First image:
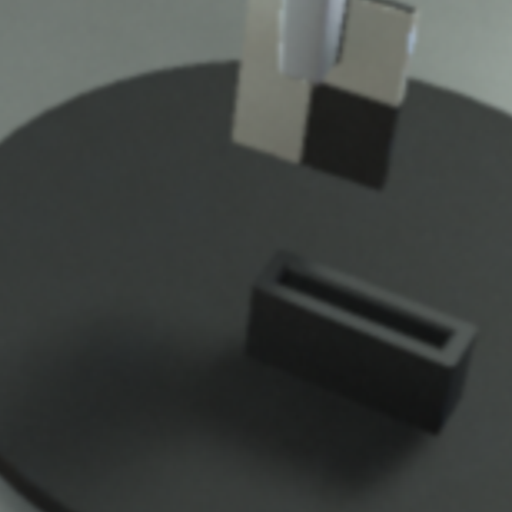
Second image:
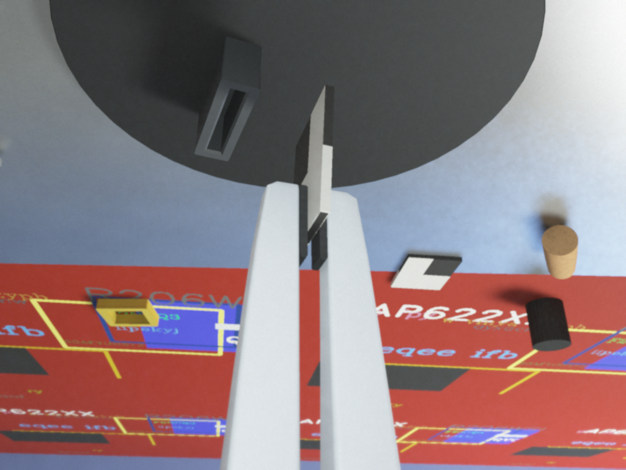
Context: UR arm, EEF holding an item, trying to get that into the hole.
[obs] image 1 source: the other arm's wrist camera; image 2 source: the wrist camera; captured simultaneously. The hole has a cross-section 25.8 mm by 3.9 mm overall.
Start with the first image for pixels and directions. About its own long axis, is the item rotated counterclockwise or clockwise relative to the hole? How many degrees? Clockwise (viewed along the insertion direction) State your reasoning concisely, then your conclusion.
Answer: Across its leading end, its midline runs from [234, 137] to [383, 188]
Matched to the hole, that would run from [237, 134] to [381, 192]
So it's rolled about 4° counterclockwise
Answer: counterclockwise, 4°
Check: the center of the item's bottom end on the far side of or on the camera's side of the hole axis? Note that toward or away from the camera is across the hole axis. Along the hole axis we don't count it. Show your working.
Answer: The first image: leading end at [308, 163], hole at [363, 306]
The second image: leading end at [313, 118], hole at [224, 124]
Let g be the gap along the axis, d the offset away from the first image's camera, and s the offset to the right in the first image
s ≈ -11.1 mm
In the first image it looks 19.6 mm out along the axis: 0.75 g + 0.67 d + 0.02 s = 19.6
In the second image it looks 20.5 mm across the axis (right is positive): 0.99 d + 0.16 s = 20.5
Solving: g = 6.3 mm, d = 22.5 mm
Answer: far side
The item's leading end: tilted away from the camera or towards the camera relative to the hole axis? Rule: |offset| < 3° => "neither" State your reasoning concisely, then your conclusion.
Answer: If it were straight, the item would be seen about 52° from end-on
It's seen about 50° from end-on
Its rear end leans 52 - 50 = 2° towards the camera, so its leading end points away from the camera
Answer: neither
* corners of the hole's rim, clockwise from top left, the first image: [288, 265], [452, 331], [441, 347], [276, 280]
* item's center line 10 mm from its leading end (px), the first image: [316, 110]
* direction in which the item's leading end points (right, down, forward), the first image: [-0.06, 0.72, 0.69]
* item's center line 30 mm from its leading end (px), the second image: [308, 230]
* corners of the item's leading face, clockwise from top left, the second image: [325, 83], [334, 86], [303, 147], [295, 145]
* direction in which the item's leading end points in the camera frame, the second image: [0.04, -0.88, 0.47]
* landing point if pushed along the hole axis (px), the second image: [313, 96]
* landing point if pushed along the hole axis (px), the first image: [303, 196]
